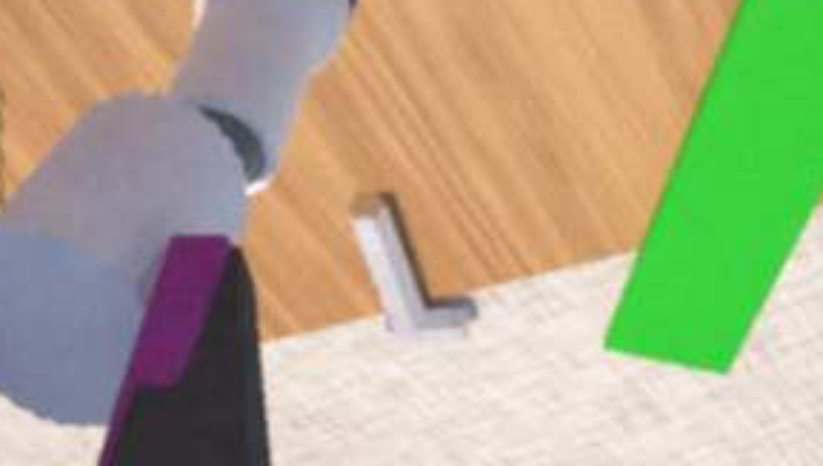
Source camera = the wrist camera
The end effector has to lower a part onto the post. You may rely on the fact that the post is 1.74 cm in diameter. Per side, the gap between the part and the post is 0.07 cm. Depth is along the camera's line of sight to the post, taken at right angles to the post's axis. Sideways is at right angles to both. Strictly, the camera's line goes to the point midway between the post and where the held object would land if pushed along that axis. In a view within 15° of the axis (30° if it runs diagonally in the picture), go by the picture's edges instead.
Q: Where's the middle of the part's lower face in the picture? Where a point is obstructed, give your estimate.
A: x=155, y=184
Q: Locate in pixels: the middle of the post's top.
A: x=212, y=149
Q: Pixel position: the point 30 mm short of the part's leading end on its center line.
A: x=55, y=326
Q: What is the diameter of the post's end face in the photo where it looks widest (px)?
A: 134 px
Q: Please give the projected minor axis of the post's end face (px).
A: 93 px
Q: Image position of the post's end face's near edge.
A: x=232, y=105
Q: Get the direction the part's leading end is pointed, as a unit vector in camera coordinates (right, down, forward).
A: [0.00, -0.54, 0.84]
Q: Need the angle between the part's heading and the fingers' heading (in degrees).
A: 16 degrees
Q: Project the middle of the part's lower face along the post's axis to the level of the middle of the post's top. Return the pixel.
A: x=180, y=126
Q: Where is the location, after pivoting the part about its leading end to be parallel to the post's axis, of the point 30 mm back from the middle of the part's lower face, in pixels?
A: x=75, y=383
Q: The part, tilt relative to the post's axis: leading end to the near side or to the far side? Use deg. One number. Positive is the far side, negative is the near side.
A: 13
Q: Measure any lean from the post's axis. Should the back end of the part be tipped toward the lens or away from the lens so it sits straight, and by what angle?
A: Away from the lens, 13°
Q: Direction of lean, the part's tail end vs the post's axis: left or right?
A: Left
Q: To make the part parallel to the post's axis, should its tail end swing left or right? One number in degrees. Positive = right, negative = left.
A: 8
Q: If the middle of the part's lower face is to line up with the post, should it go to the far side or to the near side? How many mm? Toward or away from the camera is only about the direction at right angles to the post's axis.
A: Far side, 2 mm
